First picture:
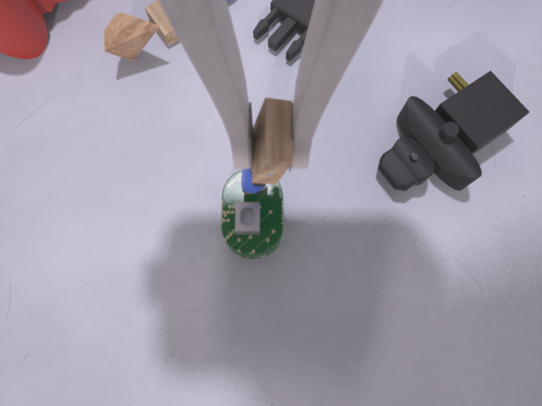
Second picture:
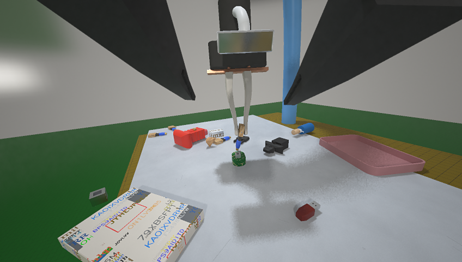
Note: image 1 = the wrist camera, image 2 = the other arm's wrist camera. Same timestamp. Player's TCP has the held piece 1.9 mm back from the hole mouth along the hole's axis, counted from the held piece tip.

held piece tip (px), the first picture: [247, 186]
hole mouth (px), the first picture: [247, 216]
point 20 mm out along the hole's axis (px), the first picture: [244, 202]
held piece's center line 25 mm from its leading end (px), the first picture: [260, 163]
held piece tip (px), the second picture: [237, 150]
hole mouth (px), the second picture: [237, 153]
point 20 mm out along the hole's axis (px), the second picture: [237, 143]
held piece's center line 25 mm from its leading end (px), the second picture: [239, 138]
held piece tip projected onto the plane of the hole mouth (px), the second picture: [237, 150]
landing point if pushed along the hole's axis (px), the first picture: [248, 187]
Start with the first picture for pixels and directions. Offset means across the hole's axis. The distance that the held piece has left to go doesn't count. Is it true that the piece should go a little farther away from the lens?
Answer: No
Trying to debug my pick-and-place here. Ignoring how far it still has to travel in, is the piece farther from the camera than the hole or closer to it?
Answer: Farther
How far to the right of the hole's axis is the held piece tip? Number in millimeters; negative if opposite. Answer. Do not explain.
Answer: 2.5
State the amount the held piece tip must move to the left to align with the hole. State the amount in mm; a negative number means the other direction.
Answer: 2.5
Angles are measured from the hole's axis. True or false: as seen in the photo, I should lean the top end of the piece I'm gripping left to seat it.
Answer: True
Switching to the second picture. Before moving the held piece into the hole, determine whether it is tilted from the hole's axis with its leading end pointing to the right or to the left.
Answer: left
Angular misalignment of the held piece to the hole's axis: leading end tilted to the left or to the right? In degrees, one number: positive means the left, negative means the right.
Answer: 13
